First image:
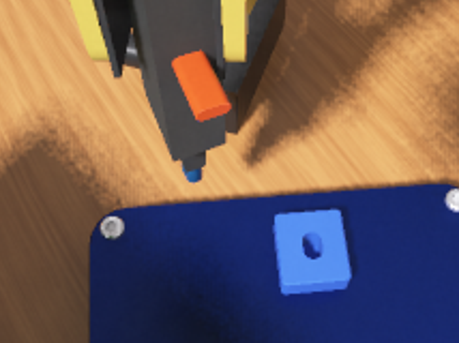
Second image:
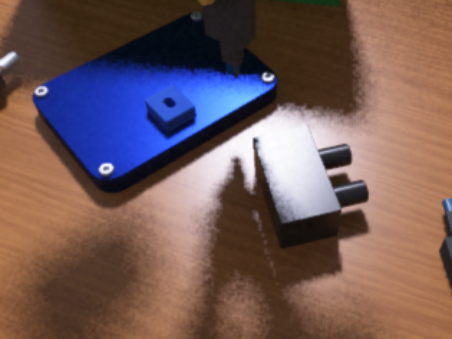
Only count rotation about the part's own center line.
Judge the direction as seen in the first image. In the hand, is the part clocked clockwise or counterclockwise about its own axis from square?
counterclockwise
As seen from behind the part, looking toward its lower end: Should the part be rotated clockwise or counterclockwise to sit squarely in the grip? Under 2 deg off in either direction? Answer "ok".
clockwise
